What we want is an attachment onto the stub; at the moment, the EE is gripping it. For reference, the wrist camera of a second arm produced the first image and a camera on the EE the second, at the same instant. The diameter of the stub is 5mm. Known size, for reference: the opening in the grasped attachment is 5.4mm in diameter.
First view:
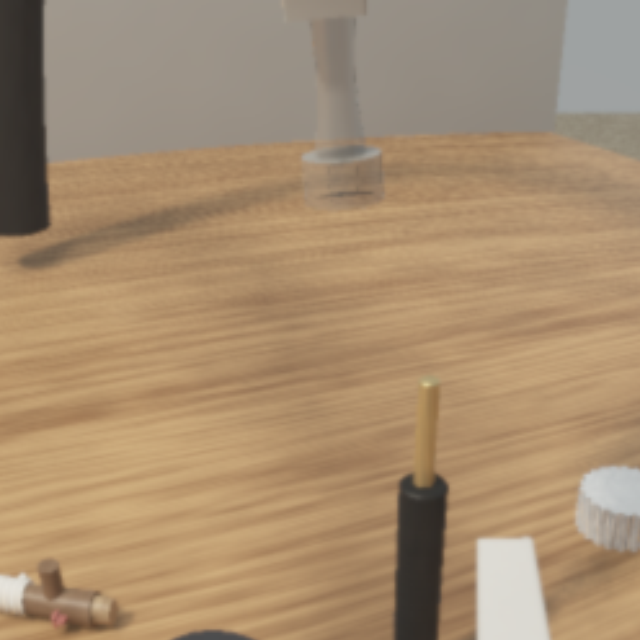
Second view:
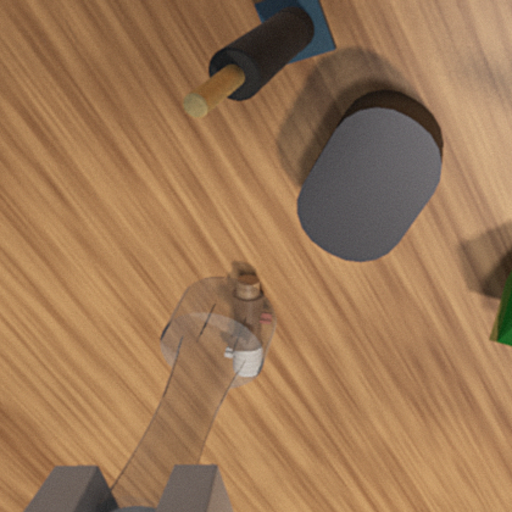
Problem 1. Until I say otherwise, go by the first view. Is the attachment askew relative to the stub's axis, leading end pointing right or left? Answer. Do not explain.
right
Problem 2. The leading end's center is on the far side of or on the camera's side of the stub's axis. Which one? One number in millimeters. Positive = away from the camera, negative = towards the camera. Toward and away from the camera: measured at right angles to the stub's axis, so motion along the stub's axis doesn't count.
-18
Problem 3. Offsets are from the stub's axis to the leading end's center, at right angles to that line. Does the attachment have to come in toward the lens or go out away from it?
out
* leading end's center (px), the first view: [344, 201]
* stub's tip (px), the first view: [429, 379]
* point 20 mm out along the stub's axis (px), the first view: [434, 297]
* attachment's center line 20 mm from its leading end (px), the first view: [337, 96]
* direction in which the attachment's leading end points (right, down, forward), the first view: [0.02, 0.91, 0.42]
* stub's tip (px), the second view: [194, 106]
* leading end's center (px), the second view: [229, 314]
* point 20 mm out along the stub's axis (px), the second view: [156, 136]
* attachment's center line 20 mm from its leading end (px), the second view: [189, 405]
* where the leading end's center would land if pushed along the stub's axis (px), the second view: [290, 204]
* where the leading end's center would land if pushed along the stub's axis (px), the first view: [340, 414]
